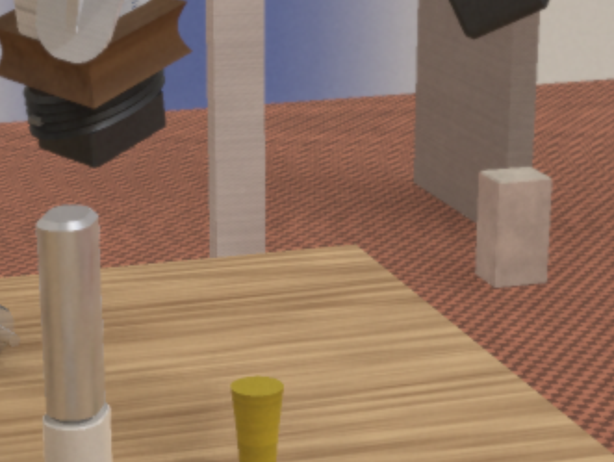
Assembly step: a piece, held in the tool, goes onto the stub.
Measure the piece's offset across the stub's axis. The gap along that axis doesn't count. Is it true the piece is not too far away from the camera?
No
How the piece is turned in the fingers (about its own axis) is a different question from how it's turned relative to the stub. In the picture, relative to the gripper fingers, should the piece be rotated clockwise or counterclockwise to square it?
It should be rotated counterclockwise.
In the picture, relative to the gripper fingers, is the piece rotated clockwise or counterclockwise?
It's rotated clockwise.
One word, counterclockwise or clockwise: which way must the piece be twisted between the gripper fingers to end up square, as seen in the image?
counterclockwise
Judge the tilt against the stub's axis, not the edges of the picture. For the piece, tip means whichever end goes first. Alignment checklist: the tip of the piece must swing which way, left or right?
left
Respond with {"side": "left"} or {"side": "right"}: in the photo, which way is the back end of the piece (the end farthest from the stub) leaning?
{"side": "left"}
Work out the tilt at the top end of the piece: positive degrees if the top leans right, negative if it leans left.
-5.1°
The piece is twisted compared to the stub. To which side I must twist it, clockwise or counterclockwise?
Counterclockwise
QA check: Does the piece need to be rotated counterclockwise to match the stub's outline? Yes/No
Yes
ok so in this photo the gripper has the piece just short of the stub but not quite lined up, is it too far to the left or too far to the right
too far to the right
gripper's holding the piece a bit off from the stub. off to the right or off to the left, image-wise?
to the right
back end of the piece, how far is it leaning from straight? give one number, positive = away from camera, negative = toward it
-14.9°
